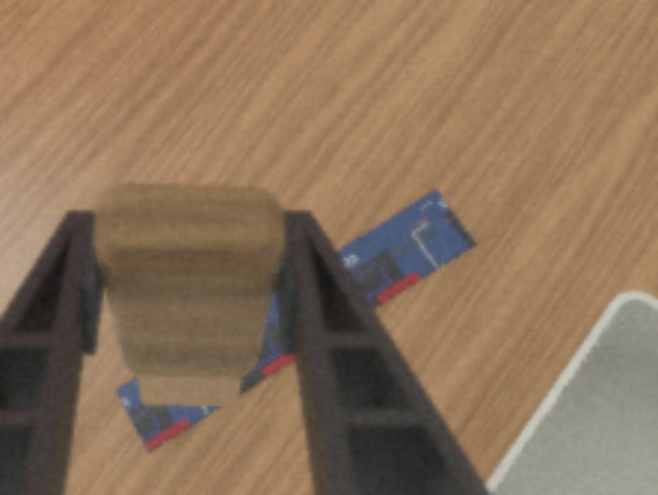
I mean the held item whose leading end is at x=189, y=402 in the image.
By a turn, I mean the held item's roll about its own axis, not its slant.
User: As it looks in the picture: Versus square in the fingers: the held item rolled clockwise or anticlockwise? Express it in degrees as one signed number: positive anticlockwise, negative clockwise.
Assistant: -2
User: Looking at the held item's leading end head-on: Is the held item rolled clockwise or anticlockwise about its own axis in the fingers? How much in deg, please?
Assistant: 2° anticlockwise
